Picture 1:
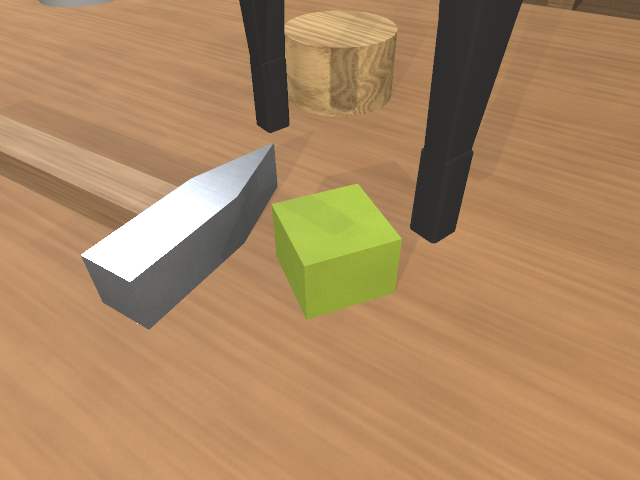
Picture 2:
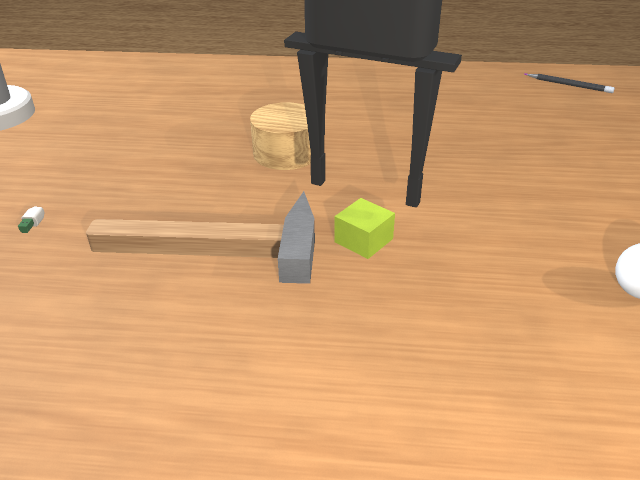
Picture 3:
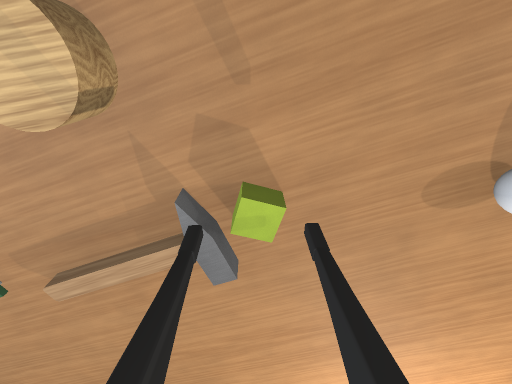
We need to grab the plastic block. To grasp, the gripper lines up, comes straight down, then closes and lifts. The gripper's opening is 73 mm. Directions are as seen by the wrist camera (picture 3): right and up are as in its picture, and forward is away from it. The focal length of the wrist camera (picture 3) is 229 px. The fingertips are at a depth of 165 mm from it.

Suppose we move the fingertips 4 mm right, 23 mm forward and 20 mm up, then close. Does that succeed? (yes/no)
yes
